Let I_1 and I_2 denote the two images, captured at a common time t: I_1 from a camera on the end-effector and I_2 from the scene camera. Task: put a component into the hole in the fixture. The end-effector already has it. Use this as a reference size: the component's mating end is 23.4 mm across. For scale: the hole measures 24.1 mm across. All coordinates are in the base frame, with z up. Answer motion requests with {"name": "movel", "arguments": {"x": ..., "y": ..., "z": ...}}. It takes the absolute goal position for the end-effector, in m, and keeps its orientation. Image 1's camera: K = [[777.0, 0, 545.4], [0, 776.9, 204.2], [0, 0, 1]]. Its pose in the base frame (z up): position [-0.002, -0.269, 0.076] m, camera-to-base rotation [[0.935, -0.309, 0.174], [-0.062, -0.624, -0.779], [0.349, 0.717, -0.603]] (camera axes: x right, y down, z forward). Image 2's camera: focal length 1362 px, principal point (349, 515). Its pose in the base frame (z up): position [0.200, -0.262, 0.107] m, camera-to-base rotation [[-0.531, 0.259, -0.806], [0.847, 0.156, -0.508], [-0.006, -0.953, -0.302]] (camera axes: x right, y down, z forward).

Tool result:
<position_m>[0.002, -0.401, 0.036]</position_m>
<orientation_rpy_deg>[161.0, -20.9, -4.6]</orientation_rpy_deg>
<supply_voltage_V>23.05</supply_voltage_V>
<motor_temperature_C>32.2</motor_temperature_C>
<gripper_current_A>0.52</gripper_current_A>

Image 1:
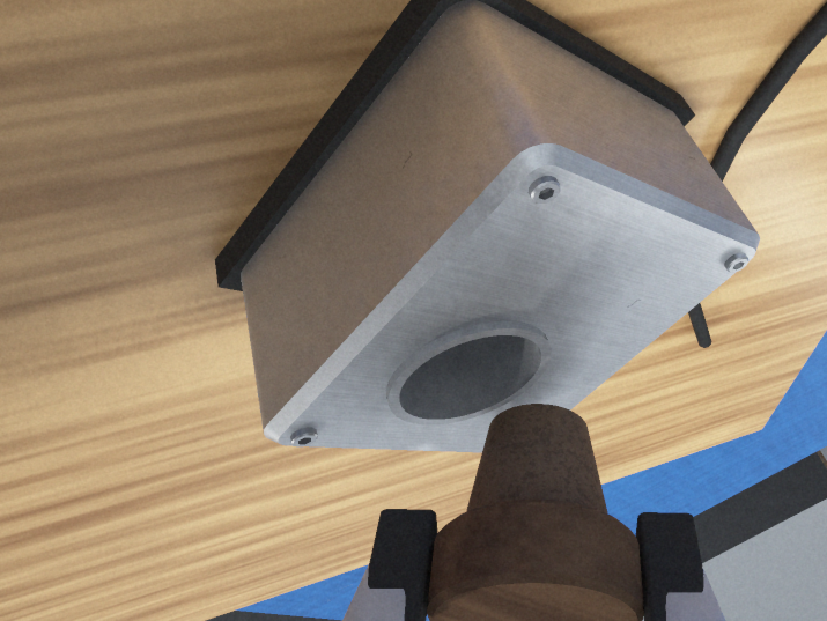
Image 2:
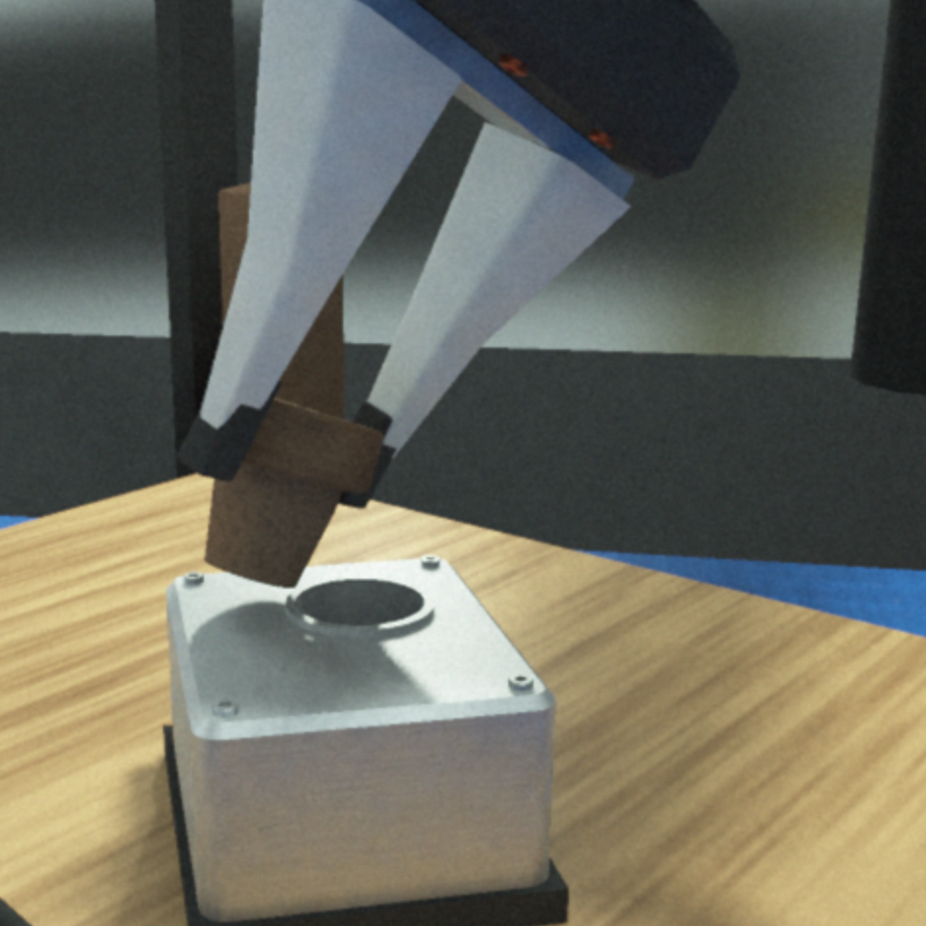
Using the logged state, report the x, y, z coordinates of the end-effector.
[0.002, -0.401, 0.036]
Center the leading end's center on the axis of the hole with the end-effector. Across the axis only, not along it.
{"name": "movel", "arguments": {"x": -0.006, "y": -0.382, "z": 0.036}}
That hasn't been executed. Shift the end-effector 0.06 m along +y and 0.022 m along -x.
{"name": "movel", "arguments": {"x": -0.020, "y": -0.341, "z": 0.036}}
